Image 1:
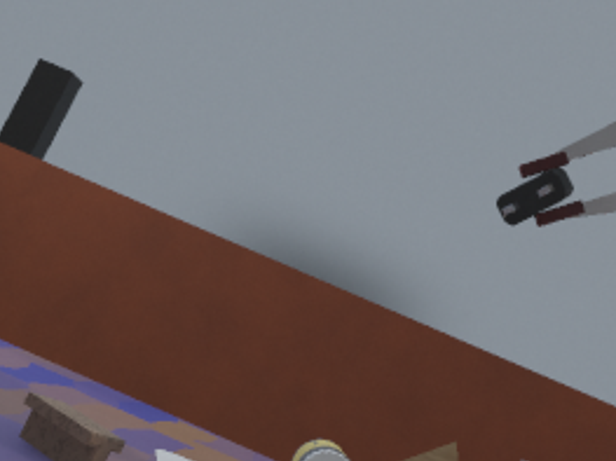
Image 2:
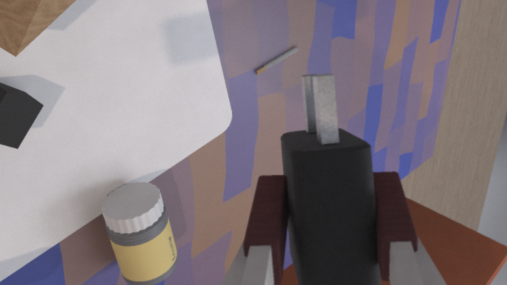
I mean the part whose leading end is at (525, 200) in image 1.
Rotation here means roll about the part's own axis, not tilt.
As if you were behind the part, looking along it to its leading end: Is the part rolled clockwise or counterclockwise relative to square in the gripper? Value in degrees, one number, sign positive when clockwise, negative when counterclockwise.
+10
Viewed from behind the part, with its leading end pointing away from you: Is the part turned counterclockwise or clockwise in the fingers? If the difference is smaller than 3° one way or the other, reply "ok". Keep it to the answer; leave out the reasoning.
Clockwise
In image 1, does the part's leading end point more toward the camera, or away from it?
Toward
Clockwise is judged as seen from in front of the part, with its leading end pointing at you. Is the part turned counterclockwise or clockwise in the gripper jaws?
Counterclockwise
